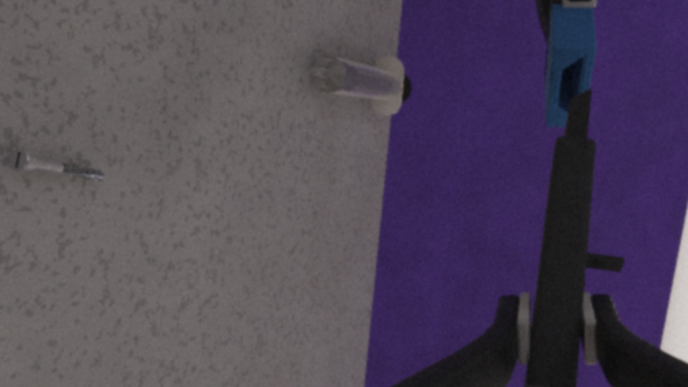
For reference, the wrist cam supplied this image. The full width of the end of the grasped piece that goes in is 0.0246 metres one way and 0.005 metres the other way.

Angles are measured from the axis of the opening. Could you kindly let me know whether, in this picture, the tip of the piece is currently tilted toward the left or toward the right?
The tip is tilted toward the right.
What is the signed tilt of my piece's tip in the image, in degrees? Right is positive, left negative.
7.1°
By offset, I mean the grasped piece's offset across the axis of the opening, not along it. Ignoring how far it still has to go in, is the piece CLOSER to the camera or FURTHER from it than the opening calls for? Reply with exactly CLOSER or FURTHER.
CLOSER
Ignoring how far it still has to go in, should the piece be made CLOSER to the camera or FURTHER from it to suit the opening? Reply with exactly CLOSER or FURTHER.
FURTHER
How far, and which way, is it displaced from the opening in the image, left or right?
1.6 mm right
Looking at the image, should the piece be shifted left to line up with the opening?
Yes
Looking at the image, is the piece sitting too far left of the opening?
No
